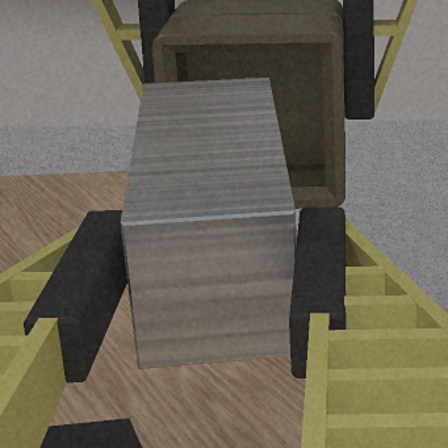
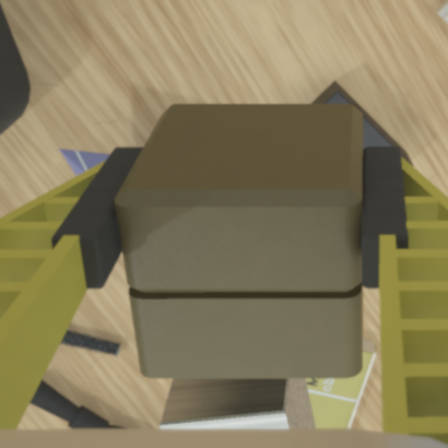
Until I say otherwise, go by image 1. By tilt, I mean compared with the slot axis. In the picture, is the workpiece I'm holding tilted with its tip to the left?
Yes
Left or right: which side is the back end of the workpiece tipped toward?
Right
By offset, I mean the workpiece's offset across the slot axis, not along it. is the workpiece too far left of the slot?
yes
